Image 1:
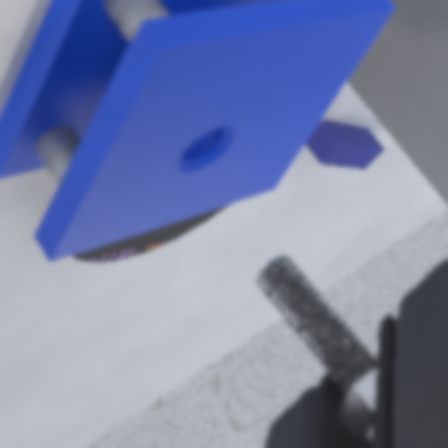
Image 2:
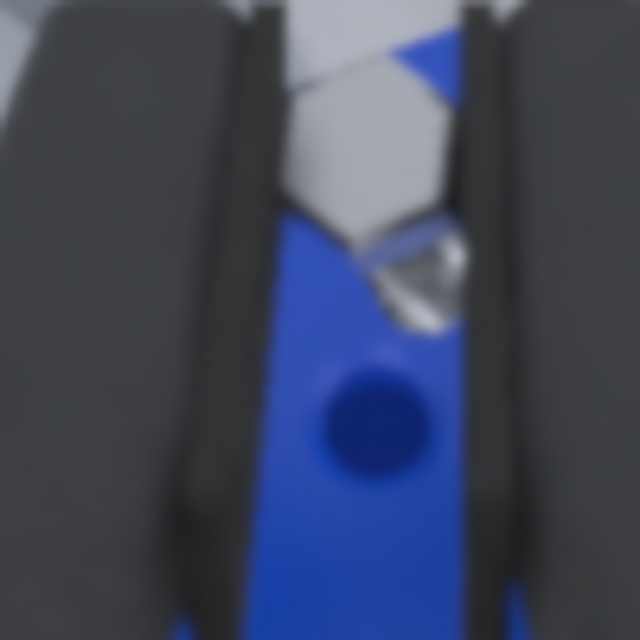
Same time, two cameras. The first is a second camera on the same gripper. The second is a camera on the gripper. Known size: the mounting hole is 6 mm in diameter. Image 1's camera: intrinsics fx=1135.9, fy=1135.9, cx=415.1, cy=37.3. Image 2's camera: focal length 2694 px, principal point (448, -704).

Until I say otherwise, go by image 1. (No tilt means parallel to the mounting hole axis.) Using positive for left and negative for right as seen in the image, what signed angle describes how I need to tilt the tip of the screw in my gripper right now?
-4°
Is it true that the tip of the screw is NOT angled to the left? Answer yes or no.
no
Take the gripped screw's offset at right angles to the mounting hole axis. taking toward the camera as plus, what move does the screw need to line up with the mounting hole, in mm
+2.4 mm
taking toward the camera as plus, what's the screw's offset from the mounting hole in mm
-2.4 mm
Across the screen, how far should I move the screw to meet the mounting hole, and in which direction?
1.9 mm to the right
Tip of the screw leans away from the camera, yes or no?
Yes
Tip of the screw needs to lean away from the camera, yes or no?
No
